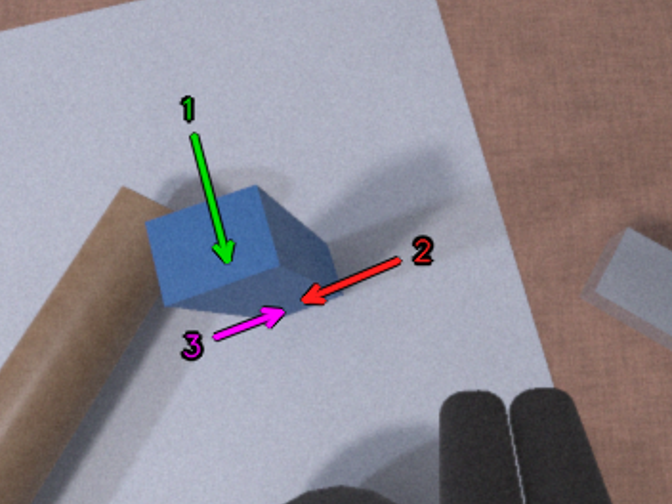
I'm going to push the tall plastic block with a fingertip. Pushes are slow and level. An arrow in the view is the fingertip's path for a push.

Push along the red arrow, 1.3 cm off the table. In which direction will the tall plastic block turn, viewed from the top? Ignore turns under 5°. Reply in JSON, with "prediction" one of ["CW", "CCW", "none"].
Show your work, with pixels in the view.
The push goes from (397, 260) to (305, 299).
In the view, it goes mostly left.
The center of mass is at (267, 267). Projected to the push's height, it's at (293, 278).
The push's line passes below the center of mass.
Pushing left, below the center of mass, turns it clockwise.
Answer: {"prediction": "CW"}
